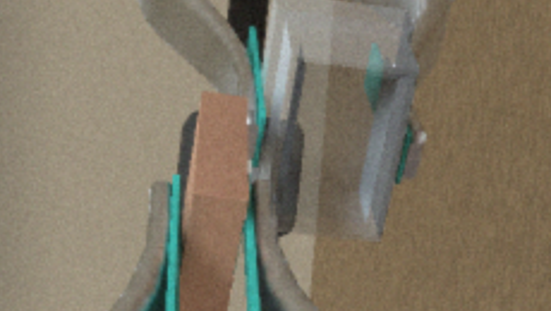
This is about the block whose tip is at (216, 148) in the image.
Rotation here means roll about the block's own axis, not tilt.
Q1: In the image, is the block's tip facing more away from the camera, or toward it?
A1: Away

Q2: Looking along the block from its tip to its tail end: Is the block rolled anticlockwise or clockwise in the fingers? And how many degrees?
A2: Anticlockwise, 9 degrees

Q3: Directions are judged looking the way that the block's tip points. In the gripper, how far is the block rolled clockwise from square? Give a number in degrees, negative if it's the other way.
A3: 9

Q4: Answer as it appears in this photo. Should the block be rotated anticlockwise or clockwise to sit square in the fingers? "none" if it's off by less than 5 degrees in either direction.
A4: Anticlockwise

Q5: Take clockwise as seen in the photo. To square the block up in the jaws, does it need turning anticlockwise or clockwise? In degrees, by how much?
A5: Anticlockwise, 9 degrees
